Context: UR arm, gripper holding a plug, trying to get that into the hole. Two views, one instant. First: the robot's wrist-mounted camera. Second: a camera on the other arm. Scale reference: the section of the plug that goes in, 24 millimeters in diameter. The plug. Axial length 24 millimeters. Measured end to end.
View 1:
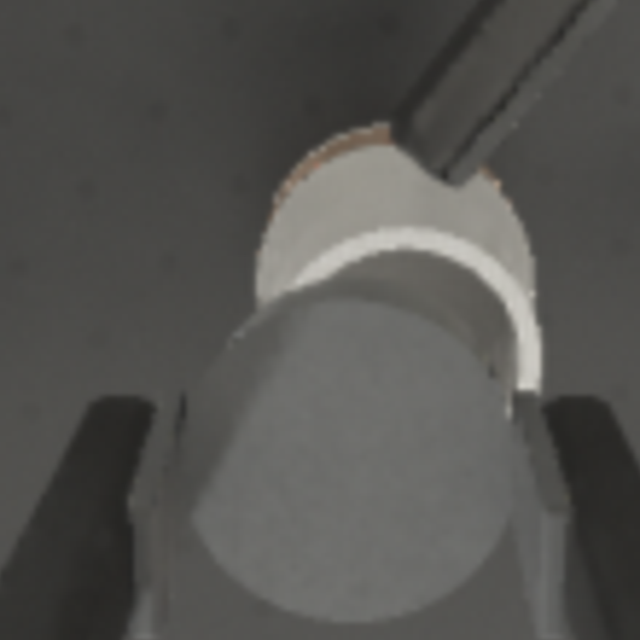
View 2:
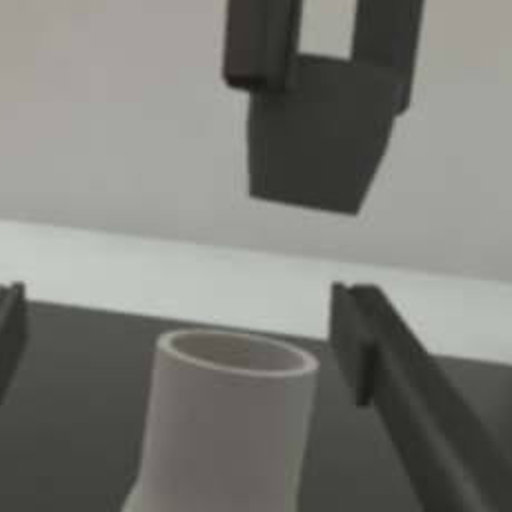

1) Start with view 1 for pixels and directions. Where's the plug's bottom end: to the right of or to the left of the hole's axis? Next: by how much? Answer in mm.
5 mm left
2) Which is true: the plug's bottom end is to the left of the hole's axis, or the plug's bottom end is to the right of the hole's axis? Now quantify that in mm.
5 mm left
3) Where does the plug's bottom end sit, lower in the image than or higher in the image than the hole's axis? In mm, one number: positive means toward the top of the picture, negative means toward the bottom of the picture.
6
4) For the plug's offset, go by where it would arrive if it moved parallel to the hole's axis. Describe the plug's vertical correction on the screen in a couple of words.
Move it down
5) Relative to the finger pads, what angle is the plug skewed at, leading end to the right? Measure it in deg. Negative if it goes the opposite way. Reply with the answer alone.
3
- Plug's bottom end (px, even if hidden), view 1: [361, 381]
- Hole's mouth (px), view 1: [404, 363]
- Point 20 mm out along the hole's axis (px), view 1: [410, 419]
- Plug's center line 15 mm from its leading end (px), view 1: [353, 431]
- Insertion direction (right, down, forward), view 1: [0.00, -0.29, 0.96]
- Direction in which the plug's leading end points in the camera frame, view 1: [0.05, -0.29, 0.96]
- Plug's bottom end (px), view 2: [302, 206]
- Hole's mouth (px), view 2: [237, 350]
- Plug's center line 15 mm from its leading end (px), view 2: [319, 118]
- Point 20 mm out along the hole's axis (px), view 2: [254, 240]
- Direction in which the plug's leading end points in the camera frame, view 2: [-0.17, 0.98, 0.15]
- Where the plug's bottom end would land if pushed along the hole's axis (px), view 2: [278, 357]
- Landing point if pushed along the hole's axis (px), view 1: [359, 310]
